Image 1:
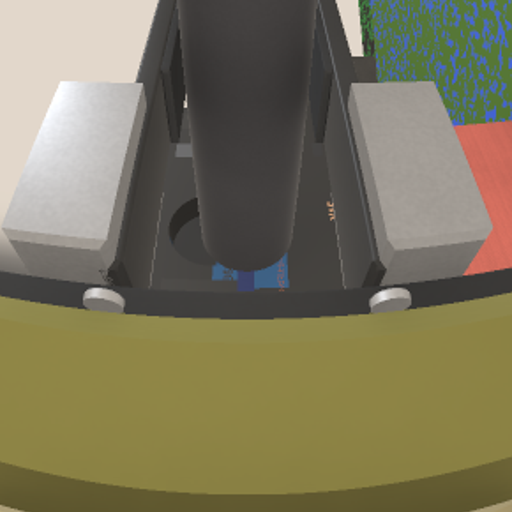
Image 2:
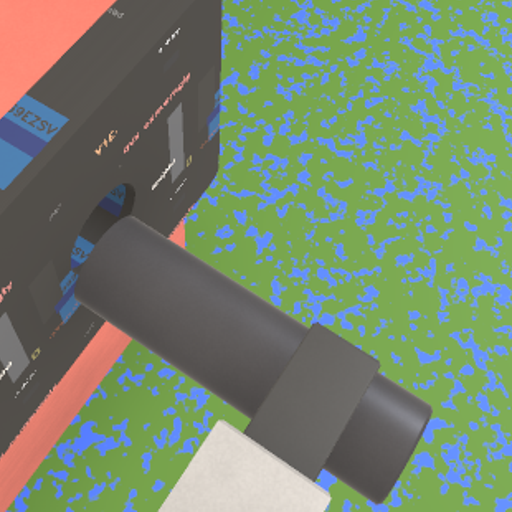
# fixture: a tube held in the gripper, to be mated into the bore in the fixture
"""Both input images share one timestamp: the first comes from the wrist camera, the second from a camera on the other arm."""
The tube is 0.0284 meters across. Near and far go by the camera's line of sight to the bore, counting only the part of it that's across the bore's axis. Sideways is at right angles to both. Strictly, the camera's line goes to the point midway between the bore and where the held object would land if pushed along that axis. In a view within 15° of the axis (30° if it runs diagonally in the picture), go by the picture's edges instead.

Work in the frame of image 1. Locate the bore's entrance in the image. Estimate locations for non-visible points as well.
(212, 228)
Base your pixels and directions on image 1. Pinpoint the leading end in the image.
(247, 233)
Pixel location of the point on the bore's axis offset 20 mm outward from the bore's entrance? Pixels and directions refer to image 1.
(208, 190)
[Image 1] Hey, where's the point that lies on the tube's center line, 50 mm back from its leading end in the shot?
(247, 122)
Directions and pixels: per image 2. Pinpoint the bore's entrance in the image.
(104, 228)
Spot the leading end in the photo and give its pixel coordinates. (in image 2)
(106, 258)
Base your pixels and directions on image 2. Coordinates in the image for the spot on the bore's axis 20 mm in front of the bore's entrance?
(162, 264)
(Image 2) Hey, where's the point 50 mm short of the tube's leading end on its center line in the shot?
(252, 355)
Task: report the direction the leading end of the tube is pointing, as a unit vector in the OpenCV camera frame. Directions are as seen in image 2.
[-0.83, -0.48, 0.28]
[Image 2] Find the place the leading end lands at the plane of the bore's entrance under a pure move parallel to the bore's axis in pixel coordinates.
(100, 255)
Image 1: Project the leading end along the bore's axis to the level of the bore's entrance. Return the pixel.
(247, 236)
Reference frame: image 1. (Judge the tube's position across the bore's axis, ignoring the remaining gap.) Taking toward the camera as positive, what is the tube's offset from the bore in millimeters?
4.3 mm
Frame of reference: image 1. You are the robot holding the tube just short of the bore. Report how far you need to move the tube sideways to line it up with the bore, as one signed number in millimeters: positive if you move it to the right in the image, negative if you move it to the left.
-10.7 mm
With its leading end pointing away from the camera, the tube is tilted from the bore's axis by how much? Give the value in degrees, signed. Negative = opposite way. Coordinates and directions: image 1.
1
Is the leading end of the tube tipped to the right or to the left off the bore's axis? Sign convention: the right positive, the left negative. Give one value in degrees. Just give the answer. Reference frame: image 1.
-1
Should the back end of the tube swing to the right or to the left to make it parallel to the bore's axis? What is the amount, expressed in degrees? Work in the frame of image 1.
Left, 1°
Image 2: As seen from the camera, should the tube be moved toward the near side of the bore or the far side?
near
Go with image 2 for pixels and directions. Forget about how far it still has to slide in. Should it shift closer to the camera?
Yes
